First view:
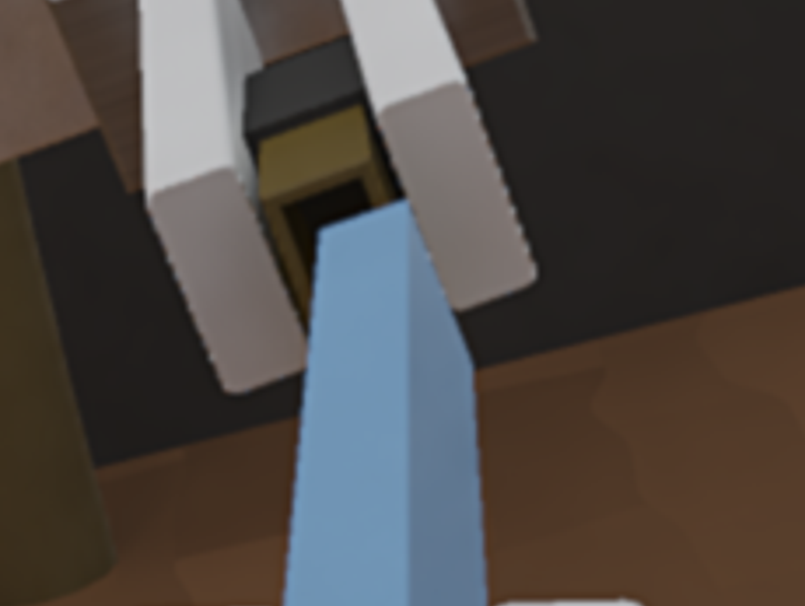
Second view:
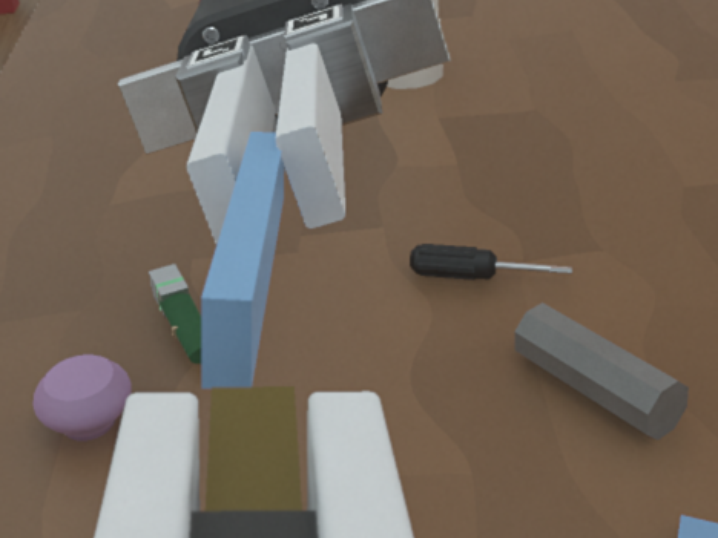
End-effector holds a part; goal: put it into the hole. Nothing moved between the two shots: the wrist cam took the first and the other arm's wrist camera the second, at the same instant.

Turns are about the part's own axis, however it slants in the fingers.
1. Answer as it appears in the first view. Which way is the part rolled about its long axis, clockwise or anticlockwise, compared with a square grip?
Anticlockwise

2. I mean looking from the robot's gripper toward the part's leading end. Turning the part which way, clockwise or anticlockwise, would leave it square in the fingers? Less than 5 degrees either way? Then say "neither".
Clockwise

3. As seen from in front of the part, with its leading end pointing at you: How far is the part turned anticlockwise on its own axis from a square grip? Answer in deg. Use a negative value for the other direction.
-20

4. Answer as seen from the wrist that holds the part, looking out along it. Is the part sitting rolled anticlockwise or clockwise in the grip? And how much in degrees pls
Anticlockwise, 20 degrees
